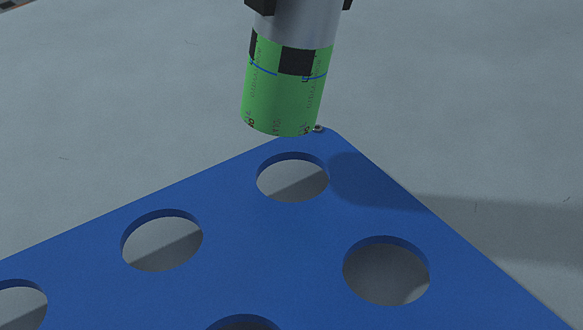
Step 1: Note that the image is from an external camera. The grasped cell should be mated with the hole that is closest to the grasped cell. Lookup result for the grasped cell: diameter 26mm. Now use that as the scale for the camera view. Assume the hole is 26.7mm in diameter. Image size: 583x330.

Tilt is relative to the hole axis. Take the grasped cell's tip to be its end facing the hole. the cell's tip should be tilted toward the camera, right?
no

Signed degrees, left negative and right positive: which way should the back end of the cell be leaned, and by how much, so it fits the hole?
-13°

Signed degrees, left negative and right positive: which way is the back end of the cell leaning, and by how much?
+13°

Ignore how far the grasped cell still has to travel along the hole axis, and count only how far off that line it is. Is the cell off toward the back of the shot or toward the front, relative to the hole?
Toward the back

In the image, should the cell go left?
No
